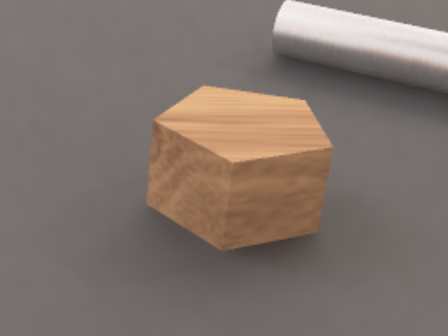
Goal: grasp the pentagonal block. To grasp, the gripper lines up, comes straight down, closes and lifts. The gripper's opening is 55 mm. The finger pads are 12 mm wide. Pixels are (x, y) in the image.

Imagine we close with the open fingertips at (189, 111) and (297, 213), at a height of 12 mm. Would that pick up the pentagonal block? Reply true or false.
true
